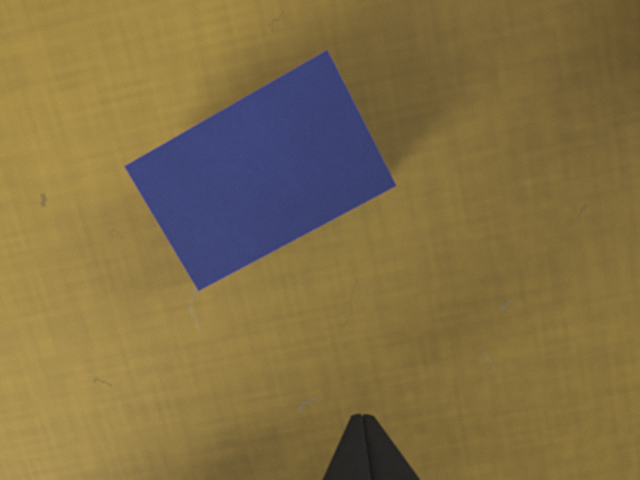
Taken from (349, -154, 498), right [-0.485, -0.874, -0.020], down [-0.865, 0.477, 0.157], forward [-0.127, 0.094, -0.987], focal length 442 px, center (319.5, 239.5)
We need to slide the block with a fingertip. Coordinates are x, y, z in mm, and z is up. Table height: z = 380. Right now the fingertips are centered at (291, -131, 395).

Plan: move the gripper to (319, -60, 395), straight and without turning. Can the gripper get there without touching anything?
Yes.
